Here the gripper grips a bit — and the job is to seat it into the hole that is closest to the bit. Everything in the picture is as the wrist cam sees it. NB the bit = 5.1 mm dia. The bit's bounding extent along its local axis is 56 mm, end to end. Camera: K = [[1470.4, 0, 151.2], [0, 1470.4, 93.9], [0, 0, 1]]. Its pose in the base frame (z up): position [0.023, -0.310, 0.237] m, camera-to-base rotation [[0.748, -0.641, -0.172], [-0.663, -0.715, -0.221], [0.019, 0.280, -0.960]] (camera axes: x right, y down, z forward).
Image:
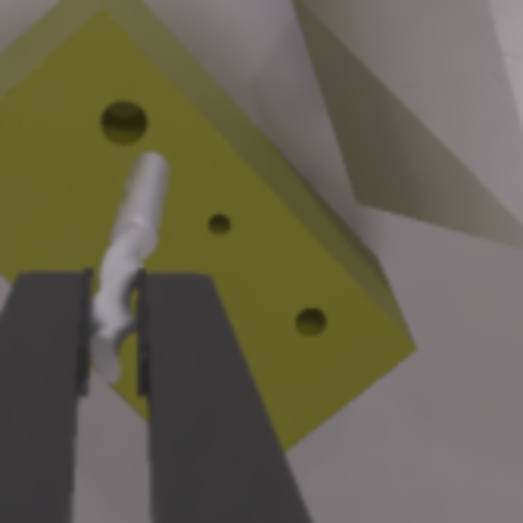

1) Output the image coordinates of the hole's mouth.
(124, 123)
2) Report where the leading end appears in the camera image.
(150, 170)
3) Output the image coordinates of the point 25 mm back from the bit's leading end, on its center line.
(133, 239)
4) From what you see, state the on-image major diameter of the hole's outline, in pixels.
47
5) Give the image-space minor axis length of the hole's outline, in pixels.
45
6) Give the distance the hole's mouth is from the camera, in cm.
21.1 cm
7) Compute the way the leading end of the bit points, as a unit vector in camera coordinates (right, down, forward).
[0.07, -0.26, 0.96]
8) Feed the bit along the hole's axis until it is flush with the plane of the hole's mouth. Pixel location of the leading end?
(147, 115)
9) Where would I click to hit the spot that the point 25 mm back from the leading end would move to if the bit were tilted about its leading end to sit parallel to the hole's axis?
(153, 244)
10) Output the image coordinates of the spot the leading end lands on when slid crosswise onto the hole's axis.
(124, 179)
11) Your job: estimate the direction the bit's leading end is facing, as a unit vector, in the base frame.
[0.05, -0.08, -1.00]
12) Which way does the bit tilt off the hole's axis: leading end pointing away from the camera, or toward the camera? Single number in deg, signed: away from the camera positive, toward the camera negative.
2
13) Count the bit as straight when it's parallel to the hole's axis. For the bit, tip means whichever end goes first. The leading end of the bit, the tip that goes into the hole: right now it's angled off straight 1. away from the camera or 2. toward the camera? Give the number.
1
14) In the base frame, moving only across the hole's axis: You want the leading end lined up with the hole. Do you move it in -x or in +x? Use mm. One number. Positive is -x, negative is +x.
3.2
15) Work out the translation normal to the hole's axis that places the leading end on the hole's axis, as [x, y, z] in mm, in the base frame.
[-3.2, 1.3, 0.0]
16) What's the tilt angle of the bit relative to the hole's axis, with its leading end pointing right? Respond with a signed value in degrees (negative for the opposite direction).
5
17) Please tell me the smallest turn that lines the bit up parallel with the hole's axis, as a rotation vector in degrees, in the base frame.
[5, 3, 0]
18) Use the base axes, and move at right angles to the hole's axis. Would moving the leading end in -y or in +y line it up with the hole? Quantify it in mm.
1.3 mm +y
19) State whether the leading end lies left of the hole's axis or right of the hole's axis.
Right
